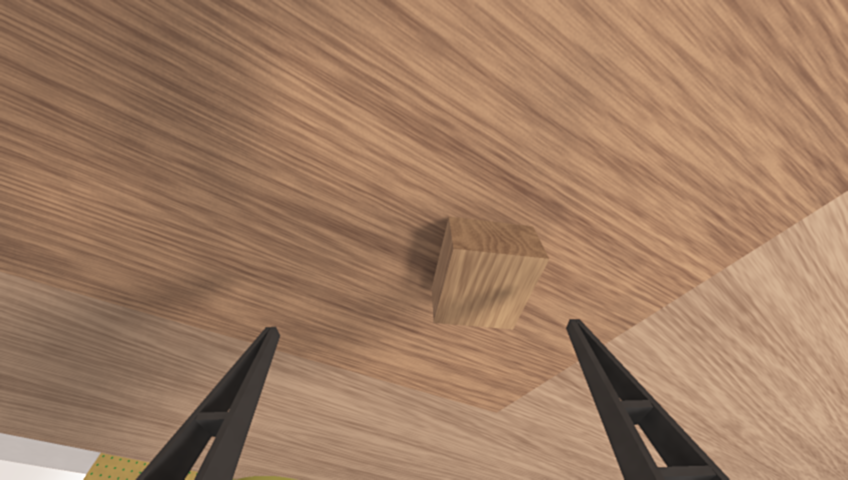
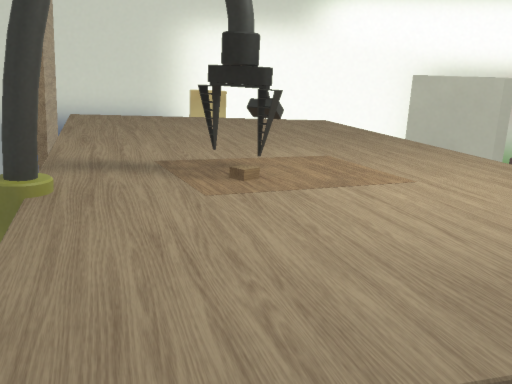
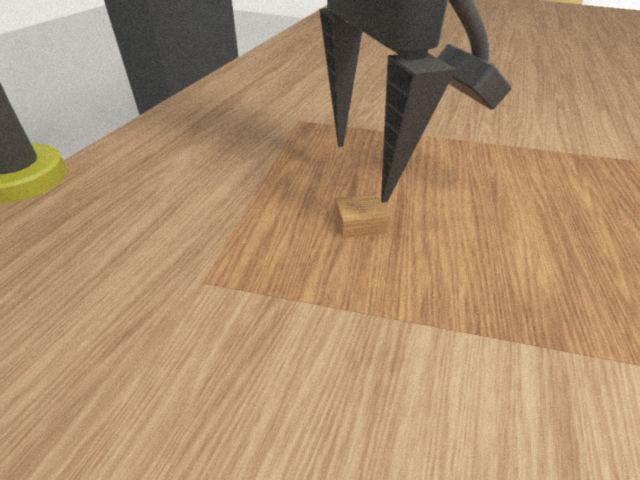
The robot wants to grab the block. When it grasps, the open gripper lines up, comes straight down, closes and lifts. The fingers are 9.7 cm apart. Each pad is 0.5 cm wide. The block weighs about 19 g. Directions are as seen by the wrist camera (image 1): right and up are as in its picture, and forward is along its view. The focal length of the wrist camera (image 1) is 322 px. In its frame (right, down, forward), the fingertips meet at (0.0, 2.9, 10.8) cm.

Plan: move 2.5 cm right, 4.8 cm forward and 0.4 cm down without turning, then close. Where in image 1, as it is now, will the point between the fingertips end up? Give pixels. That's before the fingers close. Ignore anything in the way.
(474, 308)

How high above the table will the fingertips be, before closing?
0.8 cm

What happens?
A finger catches its edge, and pushes it aside.

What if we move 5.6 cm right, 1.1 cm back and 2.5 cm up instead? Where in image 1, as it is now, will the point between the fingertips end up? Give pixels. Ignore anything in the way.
(608, 255)

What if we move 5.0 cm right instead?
(571, 327)

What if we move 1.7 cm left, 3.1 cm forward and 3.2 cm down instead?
(384, 381)

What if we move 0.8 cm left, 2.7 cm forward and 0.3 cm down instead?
(403, 316)
